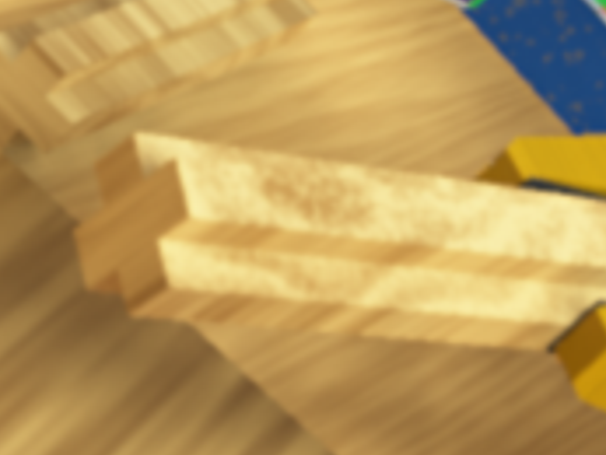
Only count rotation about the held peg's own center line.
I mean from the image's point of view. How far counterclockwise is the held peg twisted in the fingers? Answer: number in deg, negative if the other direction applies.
-14.8
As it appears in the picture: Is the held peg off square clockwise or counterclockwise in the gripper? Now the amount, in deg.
14.8° clockwise
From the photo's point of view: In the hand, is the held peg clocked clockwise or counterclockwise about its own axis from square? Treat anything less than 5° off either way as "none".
clockwise
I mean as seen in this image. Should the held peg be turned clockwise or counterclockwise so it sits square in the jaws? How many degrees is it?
14.8° counterclockwise
